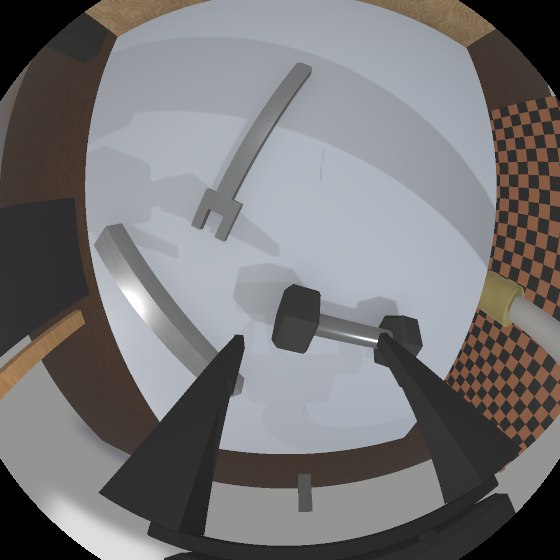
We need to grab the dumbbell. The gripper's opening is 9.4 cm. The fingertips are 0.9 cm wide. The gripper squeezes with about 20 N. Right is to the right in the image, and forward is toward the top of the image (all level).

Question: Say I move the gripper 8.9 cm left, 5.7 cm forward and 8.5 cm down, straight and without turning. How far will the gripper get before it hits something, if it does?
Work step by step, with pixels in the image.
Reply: Path of the gripper's tip: (314, 342) to (215, 239)
Height above the table: 10.0 cm to 1.5 cm
Nothing is in the way.
Answer: All the way

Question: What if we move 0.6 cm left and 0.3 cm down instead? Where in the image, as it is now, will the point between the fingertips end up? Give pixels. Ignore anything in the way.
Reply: (305, 340)

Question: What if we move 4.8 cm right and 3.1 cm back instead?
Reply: (369, 370)

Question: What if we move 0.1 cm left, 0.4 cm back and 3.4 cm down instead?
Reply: (306, 322)

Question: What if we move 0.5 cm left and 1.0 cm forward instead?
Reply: (307, 330)
